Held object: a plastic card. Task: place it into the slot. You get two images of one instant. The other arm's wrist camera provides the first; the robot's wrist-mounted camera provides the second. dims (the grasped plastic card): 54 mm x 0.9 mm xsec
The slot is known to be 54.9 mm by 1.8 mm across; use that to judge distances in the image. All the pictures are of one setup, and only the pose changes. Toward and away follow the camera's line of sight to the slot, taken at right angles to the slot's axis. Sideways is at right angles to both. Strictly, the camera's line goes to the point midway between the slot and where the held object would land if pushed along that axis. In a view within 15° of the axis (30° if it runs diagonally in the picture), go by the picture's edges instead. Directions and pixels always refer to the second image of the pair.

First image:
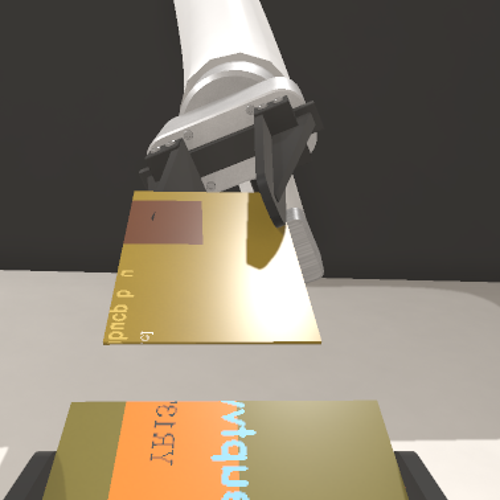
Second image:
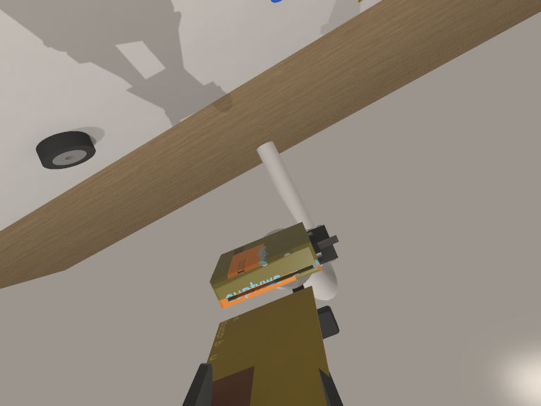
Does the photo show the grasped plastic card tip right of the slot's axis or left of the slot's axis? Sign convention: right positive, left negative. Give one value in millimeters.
-2.6
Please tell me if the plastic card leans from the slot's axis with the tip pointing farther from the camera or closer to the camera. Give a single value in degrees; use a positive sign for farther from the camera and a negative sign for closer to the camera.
-0.7
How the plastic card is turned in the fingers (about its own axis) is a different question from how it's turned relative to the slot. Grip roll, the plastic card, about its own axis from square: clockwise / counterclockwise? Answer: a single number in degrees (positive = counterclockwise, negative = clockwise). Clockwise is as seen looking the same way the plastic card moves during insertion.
25.4
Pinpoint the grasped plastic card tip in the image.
(265, 305)

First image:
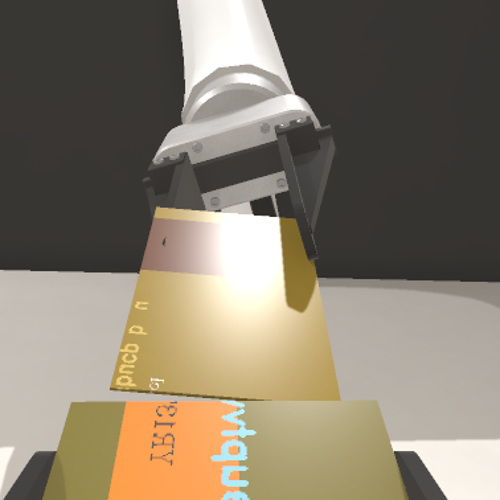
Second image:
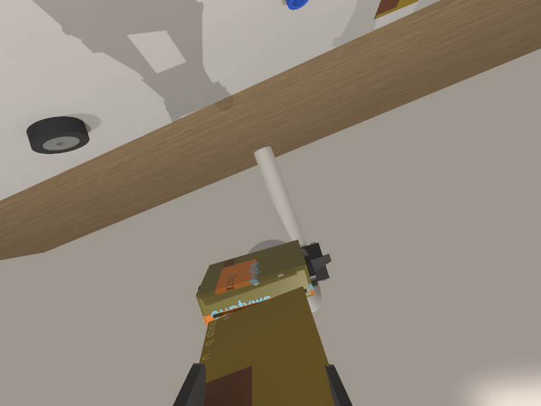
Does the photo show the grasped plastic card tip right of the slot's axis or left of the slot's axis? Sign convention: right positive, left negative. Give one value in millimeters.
-1.9
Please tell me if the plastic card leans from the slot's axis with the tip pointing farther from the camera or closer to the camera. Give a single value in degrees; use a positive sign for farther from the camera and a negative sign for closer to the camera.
-1.3
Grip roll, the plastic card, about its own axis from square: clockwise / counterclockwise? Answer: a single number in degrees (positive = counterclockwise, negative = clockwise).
21.8
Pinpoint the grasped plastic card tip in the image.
(255, 304)

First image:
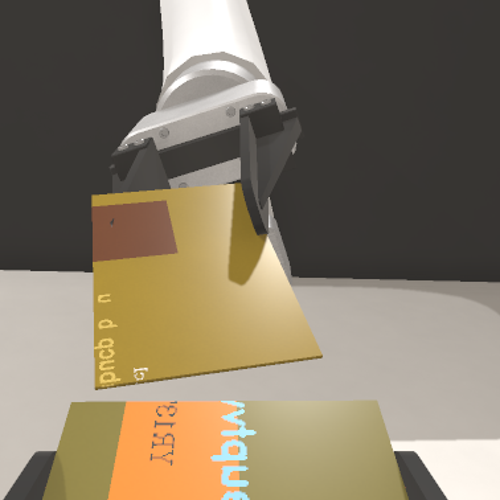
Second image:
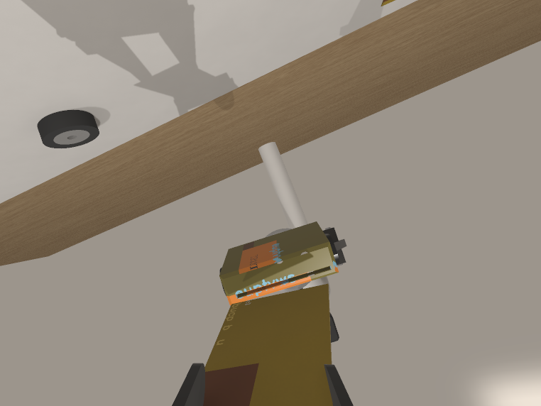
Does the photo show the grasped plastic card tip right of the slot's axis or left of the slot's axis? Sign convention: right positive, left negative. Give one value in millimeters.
-3.4
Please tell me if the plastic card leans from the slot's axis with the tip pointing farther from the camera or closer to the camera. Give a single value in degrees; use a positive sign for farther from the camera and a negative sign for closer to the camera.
-7.1
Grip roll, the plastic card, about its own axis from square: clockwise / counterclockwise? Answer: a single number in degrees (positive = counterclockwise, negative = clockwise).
19.7
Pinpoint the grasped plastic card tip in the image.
(278, 294)

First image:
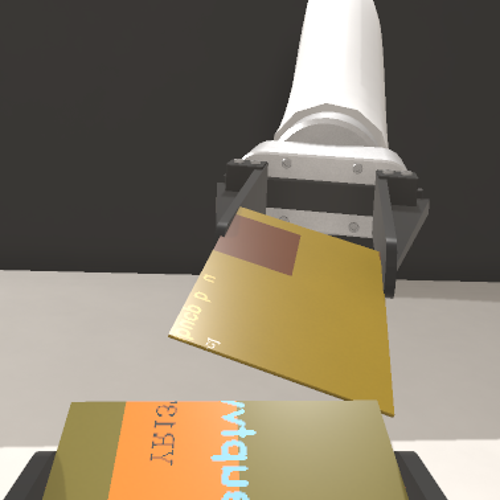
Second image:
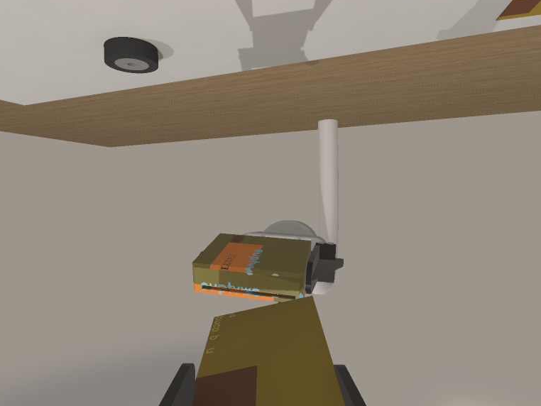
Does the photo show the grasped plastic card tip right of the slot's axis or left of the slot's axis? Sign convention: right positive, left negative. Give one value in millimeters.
11.3
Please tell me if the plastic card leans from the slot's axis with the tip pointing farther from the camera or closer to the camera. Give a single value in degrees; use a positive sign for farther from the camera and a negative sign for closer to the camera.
10.0
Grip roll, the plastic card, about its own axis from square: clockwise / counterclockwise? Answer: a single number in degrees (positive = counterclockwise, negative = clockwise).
13.8
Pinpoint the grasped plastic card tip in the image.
(263, 306)
